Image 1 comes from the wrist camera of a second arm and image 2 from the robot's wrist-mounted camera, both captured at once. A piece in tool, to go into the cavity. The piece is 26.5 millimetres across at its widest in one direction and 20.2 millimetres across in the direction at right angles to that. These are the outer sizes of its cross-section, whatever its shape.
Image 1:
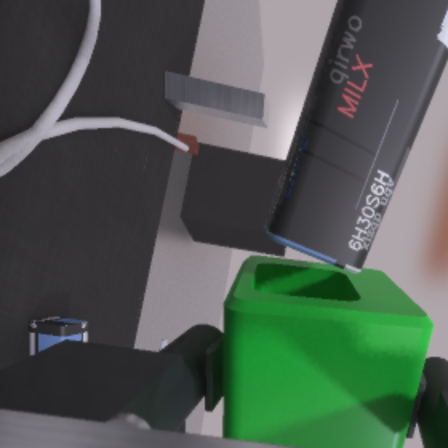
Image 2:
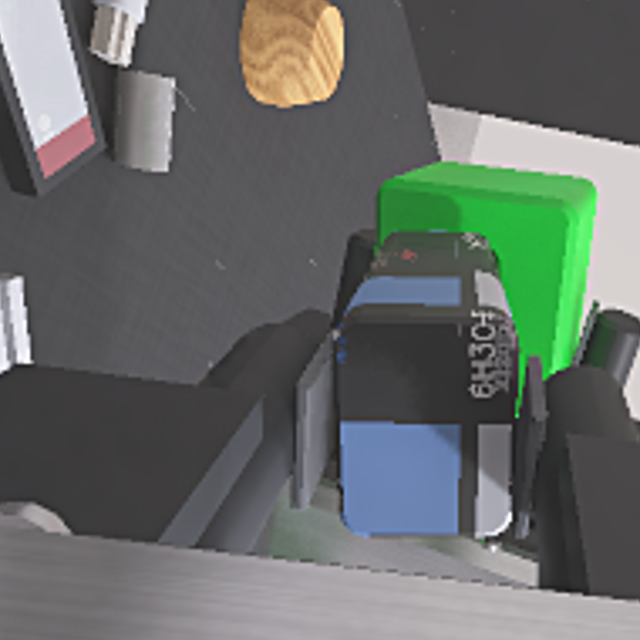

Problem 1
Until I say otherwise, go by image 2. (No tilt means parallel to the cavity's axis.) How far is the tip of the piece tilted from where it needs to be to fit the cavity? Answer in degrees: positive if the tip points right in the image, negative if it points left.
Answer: -15°

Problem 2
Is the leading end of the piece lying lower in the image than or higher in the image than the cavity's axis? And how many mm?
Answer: Higher, 3 mm

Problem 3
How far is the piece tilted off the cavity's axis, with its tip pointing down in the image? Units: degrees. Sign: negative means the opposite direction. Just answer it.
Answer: 3

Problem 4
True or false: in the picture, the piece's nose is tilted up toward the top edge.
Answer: False

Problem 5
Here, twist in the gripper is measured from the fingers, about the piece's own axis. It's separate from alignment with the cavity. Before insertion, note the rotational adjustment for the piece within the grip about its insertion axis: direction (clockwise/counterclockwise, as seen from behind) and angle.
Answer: Clockwise, 6°

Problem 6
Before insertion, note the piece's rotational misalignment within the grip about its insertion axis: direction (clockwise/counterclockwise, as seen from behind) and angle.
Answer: Counterclockwise, 6°
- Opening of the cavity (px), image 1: [304, 279]
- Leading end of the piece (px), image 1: [308, 250]
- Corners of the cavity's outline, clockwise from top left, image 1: [257, 261], [344, 271], [364, 303], [248, 291]
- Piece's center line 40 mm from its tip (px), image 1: [380, 53]
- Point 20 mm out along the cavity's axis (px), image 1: [314, 181]
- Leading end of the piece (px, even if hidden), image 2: [436, 301]
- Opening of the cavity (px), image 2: [442, 310]
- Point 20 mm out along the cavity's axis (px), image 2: [411, 339]
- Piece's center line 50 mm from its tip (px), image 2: [430, 381]
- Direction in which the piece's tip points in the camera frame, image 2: [-0.06, -0.33, 0.94]
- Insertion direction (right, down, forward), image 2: [0.20, -0.37, 0.91]
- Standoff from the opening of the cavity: 6 mm
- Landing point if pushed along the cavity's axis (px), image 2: [445, 293]
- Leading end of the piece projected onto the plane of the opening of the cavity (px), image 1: [305, 276]

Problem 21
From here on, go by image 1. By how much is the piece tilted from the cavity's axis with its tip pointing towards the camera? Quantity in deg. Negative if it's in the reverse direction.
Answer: 5
